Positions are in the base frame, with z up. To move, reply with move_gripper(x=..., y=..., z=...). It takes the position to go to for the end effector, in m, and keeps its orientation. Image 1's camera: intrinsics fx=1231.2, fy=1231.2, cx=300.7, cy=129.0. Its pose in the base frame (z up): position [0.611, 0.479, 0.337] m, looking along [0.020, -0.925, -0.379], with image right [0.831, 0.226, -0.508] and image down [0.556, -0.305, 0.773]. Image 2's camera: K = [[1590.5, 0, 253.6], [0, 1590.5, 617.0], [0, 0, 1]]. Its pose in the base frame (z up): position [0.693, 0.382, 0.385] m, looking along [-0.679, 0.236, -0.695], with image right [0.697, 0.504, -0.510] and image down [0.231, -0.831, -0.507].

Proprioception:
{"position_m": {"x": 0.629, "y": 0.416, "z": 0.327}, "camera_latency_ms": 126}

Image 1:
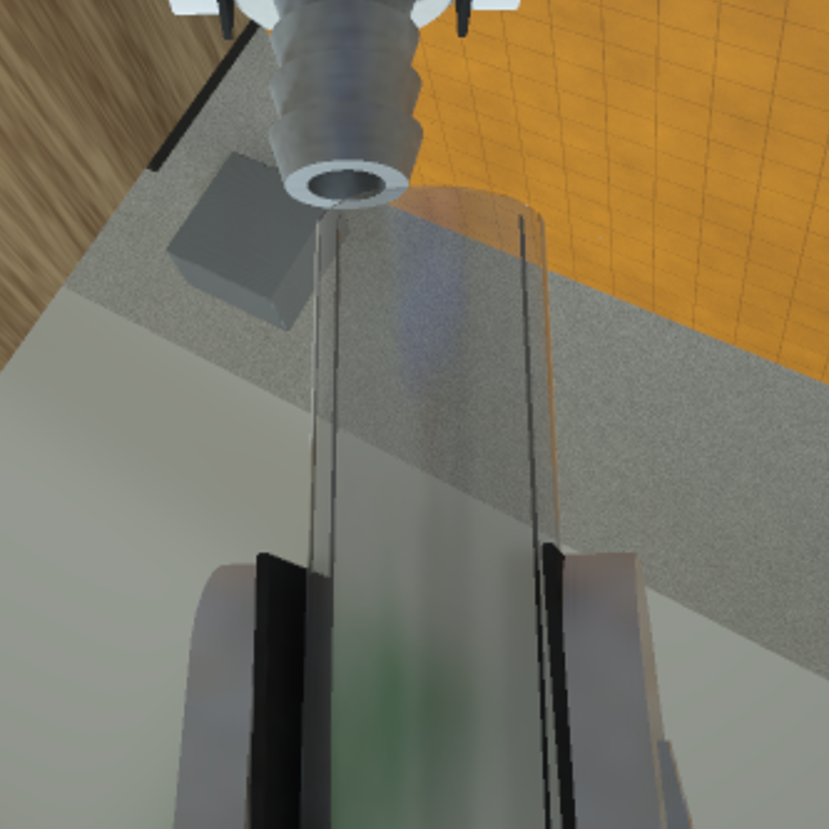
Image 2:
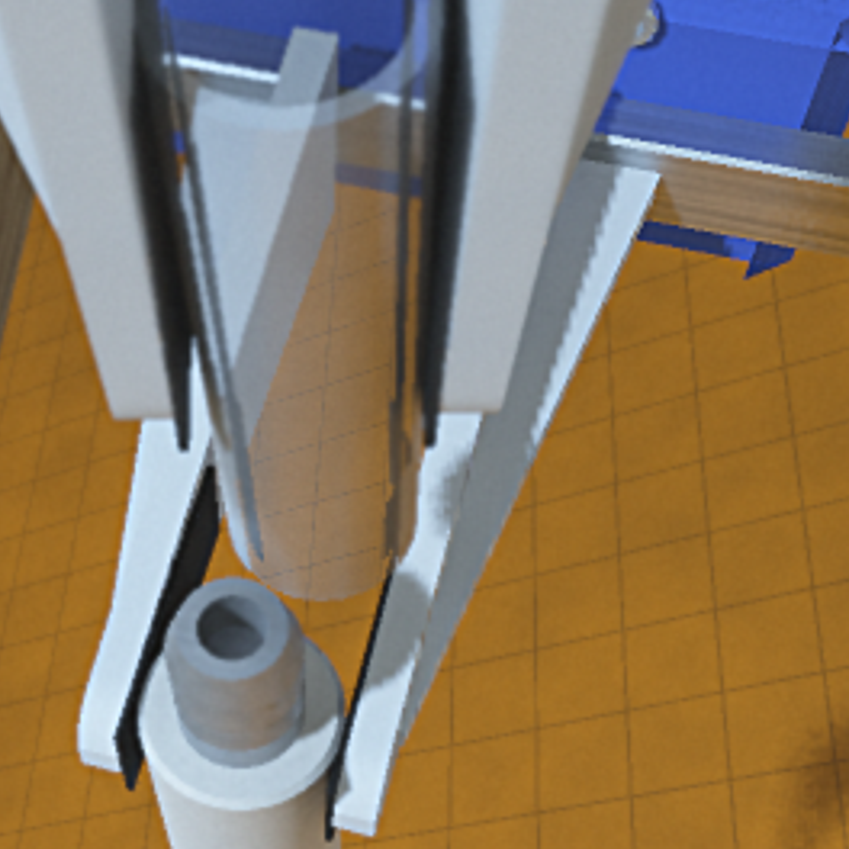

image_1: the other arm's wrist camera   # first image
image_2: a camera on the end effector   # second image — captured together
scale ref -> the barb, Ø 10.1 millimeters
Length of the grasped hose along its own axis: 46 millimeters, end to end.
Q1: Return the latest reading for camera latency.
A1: 126 ms
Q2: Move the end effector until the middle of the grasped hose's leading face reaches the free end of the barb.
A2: move_gripper(x=0.625, y=0.407, z=0.324)
